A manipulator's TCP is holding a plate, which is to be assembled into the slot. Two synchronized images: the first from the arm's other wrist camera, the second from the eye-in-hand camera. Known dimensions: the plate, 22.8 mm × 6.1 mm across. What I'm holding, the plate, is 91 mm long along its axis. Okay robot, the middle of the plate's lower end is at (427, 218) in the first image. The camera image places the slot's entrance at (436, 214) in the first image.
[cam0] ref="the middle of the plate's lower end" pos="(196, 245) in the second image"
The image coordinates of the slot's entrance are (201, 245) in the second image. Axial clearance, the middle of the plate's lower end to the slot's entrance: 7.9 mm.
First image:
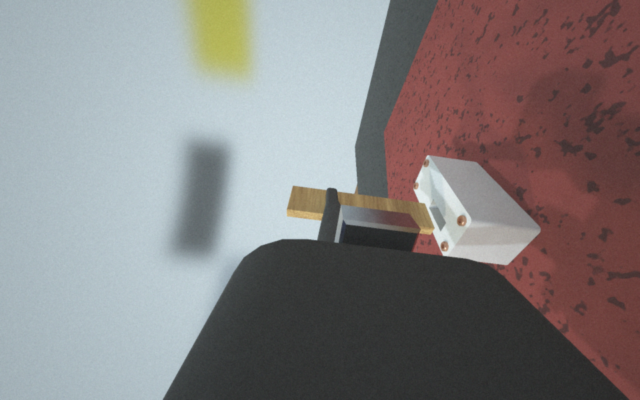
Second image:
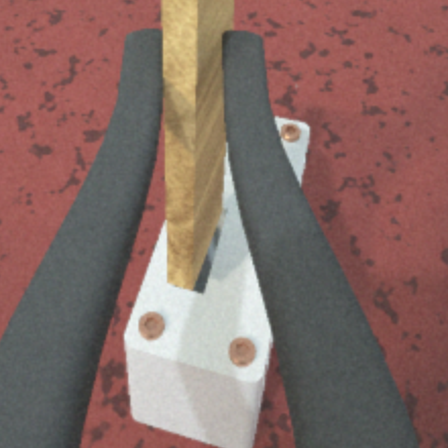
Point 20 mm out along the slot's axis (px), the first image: (408, 210)
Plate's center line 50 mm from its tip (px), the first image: (352, 208)
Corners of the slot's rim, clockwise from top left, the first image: (433, 198), (446, 222), (440, 231), (428, 207)
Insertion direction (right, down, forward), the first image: [0.99, 0.13, 0.05]
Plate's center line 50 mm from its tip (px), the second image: (199, 103)
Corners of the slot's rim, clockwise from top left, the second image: (199, 202), (227, 209), (203, 294), (172, 285)
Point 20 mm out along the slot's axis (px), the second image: (202, 197)
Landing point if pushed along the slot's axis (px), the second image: (195, 263)
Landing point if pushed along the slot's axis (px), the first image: (439, 219)
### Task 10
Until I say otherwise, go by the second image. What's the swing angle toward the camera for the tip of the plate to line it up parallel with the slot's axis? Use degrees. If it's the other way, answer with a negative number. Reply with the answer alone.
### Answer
0
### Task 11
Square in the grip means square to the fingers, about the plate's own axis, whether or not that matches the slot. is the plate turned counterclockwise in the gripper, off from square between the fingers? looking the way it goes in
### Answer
no
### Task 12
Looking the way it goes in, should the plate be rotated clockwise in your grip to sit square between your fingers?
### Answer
No
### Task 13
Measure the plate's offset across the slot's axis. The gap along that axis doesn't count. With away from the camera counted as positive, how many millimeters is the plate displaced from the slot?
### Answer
-5.0 mm
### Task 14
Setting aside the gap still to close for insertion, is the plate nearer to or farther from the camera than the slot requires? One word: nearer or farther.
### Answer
nearer
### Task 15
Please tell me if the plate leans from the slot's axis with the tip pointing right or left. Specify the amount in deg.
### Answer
0°
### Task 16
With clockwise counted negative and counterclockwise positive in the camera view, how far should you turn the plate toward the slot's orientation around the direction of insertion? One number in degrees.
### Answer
+4°
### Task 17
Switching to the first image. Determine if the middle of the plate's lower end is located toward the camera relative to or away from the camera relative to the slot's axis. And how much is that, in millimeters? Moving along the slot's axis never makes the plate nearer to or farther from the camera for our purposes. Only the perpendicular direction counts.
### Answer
Toward, 4.0 mm
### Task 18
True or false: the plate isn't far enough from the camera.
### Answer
True
